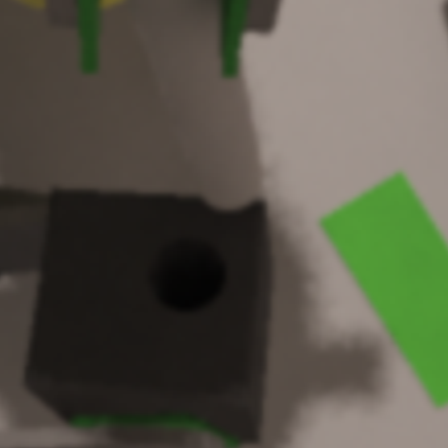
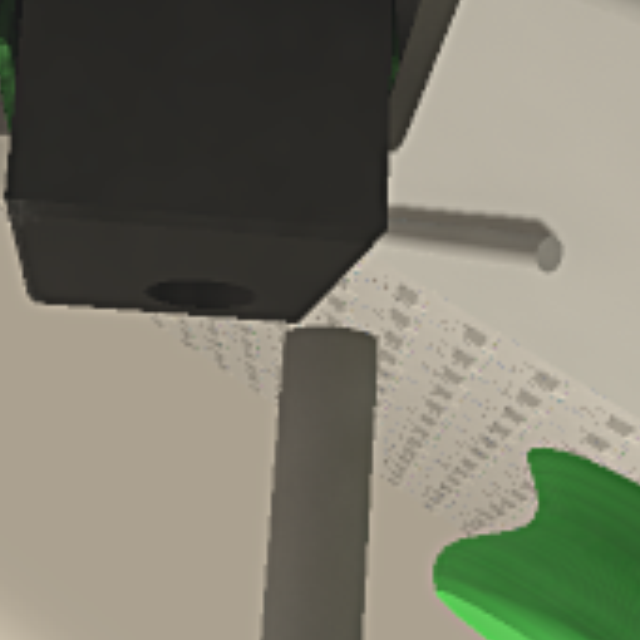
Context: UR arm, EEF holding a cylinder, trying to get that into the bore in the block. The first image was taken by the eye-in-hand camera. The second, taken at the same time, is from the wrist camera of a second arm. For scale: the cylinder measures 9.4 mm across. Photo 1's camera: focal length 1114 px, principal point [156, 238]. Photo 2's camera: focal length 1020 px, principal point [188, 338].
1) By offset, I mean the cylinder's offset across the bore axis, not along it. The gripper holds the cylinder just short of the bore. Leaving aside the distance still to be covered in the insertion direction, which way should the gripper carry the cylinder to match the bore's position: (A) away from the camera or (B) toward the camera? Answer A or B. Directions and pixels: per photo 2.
B
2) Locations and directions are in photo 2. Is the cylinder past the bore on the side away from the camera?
Yes
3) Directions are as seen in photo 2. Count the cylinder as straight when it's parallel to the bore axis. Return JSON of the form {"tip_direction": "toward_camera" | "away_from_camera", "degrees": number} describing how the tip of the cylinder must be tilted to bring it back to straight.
{"tip_direction": "toward_camera", "degrees": 1.7}
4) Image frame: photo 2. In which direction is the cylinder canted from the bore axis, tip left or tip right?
Right
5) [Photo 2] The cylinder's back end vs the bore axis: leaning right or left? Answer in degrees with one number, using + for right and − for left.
-2.1
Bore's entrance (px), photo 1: [187, 274]
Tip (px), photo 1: [229, 177]
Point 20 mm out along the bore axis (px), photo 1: [169, 223]
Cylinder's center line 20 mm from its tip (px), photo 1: [213, 118]
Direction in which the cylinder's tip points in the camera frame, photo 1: [0.16, 0.29, 0.94]
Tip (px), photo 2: [331, 338]
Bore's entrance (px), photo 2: [201, 295]
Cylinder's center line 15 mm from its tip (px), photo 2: [321, 489]
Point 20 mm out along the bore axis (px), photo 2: [189, 510]
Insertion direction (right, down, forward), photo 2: [0.06, -0.98, 0.20]
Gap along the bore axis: 2.1 mm
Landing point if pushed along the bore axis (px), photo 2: [331, 317]
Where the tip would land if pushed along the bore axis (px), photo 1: [230, 182]
